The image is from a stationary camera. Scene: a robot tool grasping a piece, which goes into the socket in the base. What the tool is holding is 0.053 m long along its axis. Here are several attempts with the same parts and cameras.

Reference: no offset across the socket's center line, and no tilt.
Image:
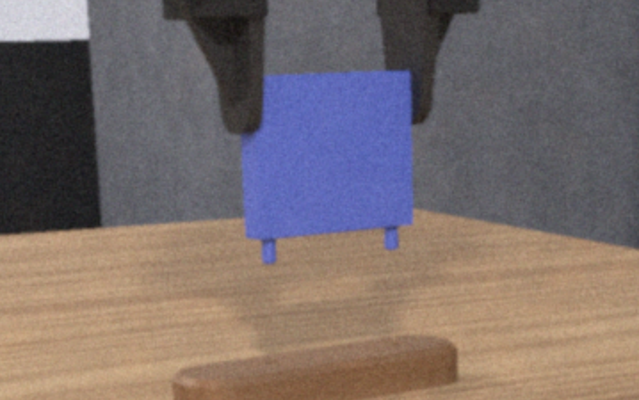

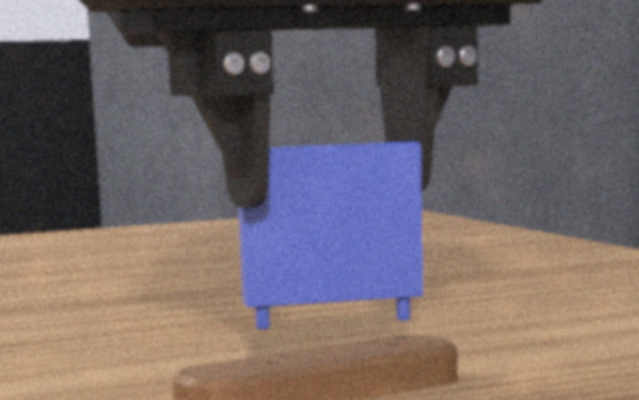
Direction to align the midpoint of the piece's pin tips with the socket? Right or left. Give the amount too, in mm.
0.0 mm

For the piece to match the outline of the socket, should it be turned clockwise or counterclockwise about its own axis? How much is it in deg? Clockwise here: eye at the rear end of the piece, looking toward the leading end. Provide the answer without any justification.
21° counterclockwise

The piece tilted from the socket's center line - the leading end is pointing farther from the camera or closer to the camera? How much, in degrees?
0°

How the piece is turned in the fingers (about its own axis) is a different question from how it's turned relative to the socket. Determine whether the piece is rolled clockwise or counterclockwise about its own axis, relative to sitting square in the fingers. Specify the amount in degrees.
21° clockwise
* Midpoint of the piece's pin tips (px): (334, 324)

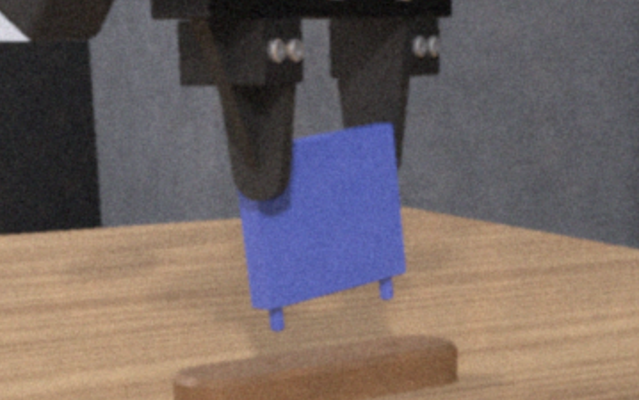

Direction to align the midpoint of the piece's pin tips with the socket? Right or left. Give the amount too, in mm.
0.1 mm left

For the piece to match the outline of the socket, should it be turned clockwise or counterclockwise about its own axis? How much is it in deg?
7° clockwise

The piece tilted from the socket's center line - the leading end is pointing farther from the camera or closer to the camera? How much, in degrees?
3° farther

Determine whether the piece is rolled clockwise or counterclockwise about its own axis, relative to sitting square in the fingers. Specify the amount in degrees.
16° clockwise
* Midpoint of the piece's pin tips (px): (334, 314)

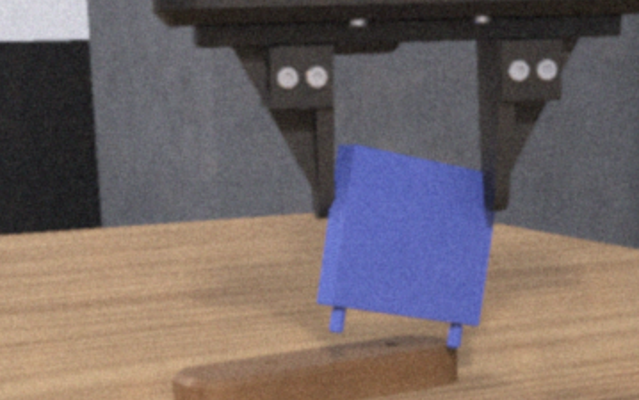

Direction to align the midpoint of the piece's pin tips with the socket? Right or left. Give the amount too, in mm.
18.2 mm left

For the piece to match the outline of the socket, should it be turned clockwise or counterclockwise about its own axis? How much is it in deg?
1° clockwise

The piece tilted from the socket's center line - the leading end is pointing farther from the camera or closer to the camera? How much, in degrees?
9° closer

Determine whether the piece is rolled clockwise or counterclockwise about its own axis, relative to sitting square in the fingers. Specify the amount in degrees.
25° counterclockwise
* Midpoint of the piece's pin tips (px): (396, 340)

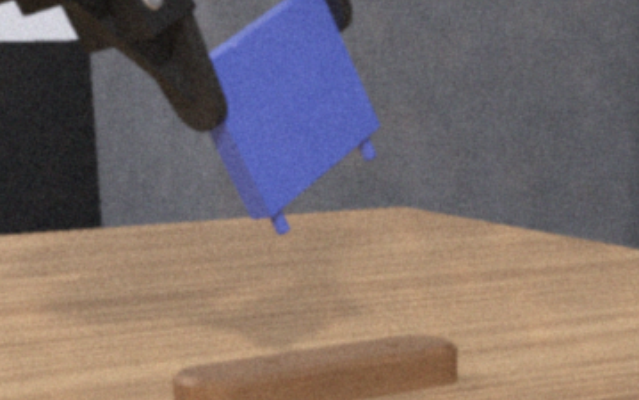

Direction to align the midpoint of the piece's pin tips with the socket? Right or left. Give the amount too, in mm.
0.4 mm right

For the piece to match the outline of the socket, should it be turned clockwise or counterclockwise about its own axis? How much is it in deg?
15° clockwise

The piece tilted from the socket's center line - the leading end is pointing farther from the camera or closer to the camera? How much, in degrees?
13° farther

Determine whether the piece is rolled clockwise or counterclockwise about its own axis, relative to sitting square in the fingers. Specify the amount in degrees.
0°
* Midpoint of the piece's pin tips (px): (328, 194)

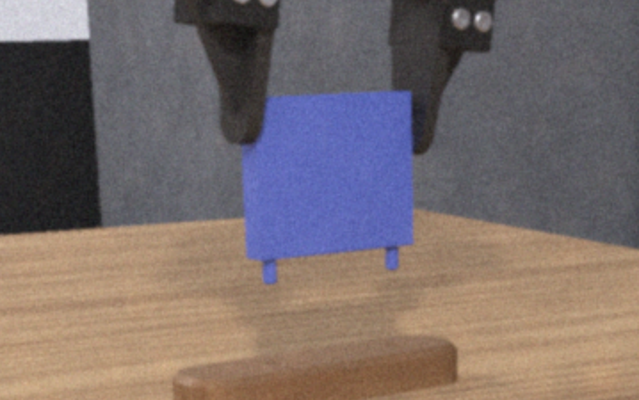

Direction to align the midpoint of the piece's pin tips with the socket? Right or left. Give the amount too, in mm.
0.0 mm

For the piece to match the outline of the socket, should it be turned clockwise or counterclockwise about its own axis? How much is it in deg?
0°

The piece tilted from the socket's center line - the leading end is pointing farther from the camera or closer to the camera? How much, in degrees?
0°

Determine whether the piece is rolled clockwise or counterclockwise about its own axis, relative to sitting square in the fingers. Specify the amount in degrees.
0°
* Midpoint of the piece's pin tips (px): (332, 276)

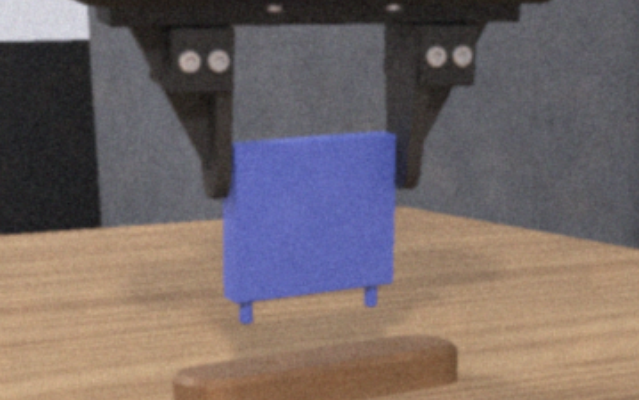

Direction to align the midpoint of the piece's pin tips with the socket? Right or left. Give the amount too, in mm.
7.2 mm right

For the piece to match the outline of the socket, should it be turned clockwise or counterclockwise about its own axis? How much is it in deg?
3° counterclockwise

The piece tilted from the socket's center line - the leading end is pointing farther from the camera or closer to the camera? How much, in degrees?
6° farther

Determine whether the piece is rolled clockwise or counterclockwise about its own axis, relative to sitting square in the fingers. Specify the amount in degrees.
11° counterclockwise
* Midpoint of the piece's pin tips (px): (309, 314)

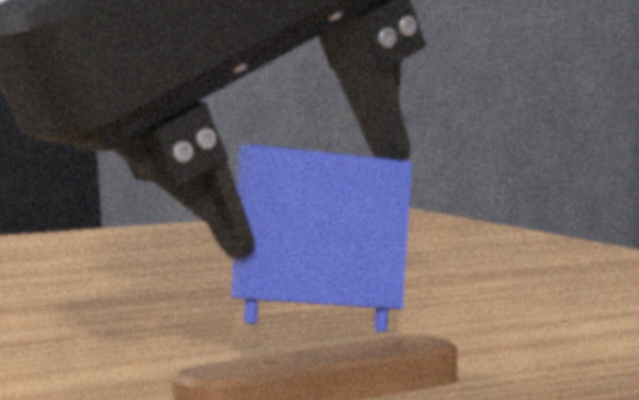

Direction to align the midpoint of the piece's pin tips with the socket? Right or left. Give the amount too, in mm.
5.3 mm right

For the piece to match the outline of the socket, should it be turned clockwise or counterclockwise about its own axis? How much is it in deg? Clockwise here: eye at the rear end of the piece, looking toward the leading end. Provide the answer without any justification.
10° counterclockwise

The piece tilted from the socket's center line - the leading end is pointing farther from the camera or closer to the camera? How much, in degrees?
10° closer

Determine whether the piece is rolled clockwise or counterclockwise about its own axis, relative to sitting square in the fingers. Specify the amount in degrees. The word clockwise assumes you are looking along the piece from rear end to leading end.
7° clockwise
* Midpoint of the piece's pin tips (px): (316, 327)
